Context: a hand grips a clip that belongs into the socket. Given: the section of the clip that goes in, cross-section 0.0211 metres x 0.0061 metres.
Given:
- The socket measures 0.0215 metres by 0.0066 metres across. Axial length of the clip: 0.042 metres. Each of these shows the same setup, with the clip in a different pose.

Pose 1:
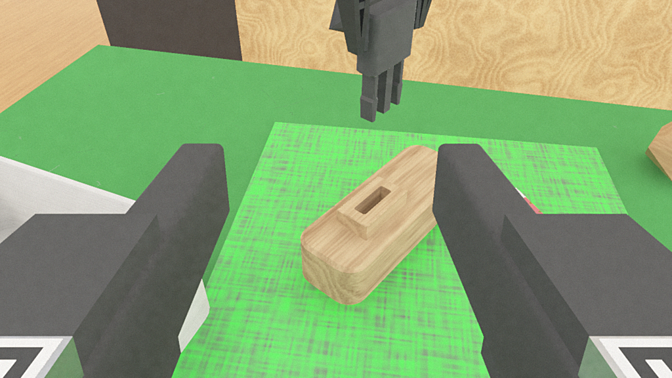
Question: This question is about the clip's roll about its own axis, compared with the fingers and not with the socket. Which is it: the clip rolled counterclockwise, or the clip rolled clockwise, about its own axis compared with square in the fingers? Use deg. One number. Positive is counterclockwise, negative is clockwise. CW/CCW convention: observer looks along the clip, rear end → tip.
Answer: 6
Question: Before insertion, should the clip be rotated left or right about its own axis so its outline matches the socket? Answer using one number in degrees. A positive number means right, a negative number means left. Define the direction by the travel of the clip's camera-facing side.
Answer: 0
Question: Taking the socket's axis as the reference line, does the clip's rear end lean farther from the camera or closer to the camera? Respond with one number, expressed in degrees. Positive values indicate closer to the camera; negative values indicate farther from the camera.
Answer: 0
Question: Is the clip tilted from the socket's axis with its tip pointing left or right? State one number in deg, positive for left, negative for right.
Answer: 0
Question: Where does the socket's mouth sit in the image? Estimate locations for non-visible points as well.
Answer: (373, 199)
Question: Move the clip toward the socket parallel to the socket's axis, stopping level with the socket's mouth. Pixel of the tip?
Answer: (373, 199)

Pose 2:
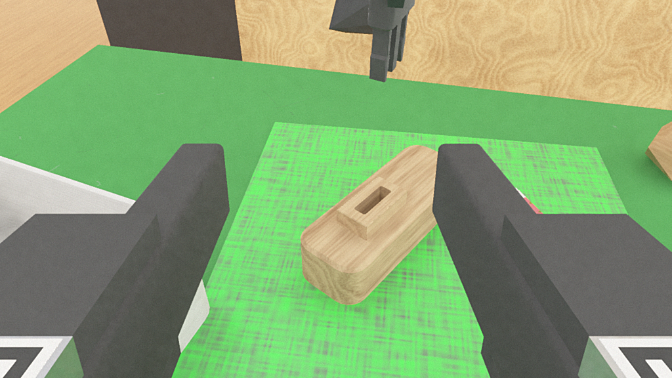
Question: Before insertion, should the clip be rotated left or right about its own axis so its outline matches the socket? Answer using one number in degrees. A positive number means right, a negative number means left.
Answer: -14
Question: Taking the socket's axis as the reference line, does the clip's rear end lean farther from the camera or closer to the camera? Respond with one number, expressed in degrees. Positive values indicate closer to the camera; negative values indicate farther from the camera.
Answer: 2
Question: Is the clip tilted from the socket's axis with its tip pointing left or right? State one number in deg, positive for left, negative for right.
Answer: 1
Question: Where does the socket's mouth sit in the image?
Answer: (373, 199)
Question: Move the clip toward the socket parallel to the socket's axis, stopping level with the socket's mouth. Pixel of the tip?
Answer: (375, 202)

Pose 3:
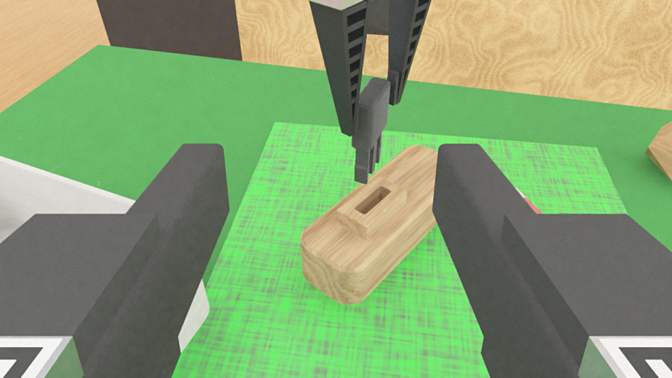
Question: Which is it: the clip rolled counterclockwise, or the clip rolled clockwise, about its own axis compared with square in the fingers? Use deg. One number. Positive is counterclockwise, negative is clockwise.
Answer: 17
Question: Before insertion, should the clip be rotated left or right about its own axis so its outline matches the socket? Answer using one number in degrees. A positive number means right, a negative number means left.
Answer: -17
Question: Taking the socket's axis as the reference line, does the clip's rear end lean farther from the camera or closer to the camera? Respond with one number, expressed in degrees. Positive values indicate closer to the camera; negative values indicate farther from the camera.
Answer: 0
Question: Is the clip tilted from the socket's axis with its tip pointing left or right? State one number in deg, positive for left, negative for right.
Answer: 0
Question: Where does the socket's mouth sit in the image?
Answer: (373, 199)
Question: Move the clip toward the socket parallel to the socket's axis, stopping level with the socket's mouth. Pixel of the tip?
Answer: (366, 185)

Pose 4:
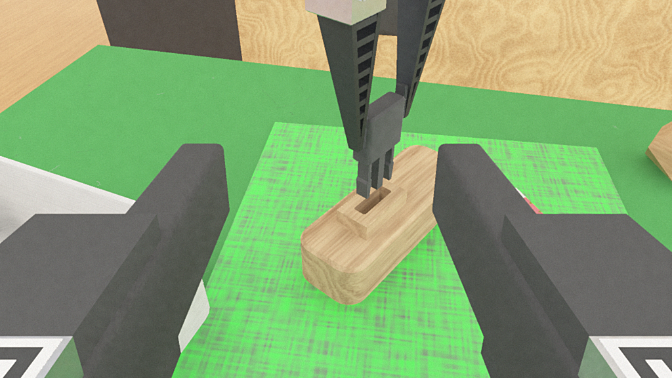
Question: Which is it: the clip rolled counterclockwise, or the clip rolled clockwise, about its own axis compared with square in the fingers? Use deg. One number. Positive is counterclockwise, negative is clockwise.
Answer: 0
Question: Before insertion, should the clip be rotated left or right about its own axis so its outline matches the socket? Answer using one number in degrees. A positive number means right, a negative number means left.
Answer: 0
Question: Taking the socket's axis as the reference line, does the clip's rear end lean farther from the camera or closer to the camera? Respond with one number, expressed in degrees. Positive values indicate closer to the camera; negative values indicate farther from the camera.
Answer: 0
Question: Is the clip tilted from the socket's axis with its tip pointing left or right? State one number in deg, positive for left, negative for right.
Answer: 0
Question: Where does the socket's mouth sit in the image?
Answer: (373, 199)
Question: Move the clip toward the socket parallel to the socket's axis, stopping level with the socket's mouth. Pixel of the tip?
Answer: (373, 199)

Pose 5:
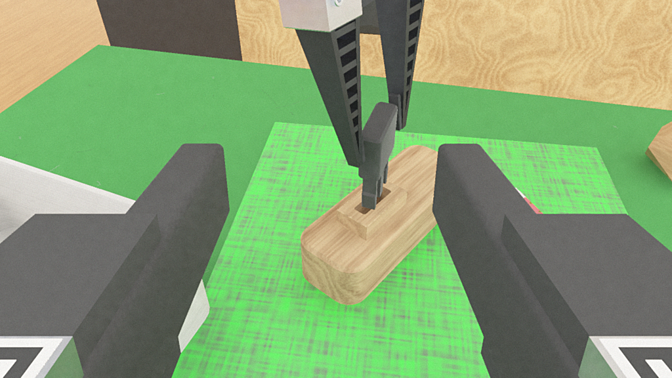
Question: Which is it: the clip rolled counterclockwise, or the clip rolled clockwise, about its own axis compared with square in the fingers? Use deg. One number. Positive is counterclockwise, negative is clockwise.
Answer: 15
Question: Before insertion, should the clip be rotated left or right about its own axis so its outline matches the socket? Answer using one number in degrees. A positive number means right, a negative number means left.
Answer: -19
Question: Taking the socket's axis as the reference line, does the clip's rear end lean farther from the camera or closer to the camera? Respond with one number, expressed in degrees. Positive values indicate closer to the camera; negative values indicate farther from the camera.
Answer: 6
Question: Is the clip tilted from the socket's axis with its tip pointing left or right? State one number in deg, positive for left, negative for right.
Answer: -1
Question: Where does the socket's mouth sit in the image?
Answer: (373, 199)
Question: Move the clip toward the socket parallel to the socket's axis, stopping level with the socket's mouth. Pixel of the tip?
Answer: (373, 203)

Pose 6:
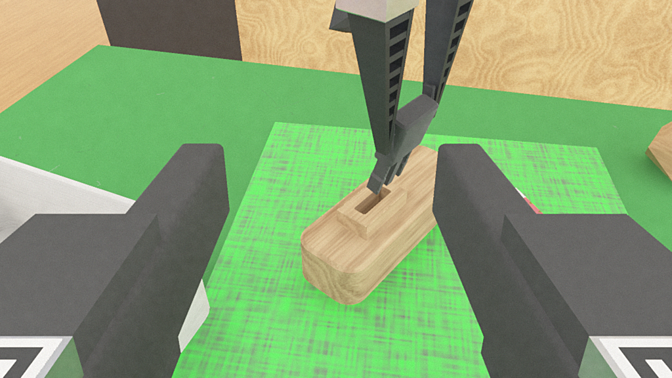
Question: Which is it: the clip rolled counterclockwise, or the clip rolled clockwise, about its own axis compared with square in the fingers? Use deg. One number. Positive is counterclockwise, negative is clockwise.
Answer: 0
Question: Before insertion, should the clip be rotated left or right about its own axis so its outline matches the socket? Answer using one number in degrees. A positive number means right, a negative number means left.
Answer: 0
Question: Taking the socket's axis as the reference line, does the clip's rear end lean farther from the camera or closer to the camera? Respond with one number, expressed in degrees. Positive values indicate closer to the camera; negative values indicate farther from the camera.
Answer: 7
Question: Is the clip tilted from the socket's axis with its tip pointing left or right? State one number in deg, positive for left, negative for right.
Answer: 13
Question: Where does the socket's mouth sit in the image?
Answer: (373, 199)
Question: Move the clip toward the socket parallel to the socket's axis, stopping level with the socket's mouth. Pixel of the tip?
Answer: (381, 200)

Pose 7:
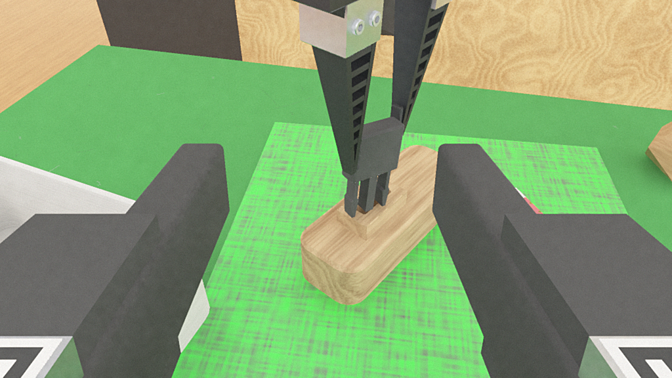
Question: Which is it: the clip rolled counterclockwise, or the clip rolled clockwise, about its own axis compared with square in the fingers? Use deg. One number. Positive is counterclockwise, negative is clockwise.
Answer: -18
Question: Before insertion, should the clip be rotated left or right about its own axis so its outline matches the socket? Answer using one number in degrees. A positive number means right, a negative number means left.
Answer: 18
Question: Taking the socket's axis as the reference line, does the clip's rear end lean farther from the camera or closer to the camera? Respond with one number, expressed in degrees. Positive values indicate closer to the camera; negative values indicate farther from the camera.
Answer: -4
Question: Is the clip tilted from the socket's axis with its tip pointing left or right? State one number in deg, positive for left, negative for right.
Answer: 3
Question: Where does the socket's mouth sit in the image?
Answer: (373, 199)
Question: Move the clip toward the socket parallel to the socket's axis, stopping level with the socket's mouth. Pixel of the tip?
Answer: (364, 210)

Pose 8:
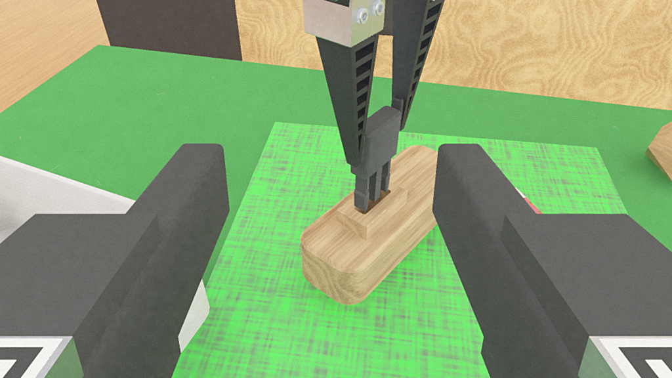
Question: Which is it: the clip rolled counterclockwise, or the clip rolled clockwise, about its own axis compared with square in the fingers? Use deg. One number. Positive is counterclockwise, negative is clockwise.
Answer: 0
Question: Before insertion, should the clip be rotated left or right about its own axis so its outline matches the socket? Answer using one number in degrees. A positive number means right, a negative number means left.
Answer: -2
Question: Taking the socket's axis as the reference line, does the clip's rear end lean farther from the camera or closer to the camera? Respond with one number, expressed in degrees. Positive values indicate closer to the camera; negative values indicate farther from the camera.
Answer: 0
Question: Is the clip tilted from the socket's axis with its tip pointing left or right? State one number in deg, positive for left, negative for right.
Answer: 0
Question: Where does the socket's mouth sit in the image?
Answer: (373, 199)
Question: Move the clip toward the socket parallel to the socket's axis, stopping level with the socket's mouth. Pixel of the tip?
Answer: (371, 202)
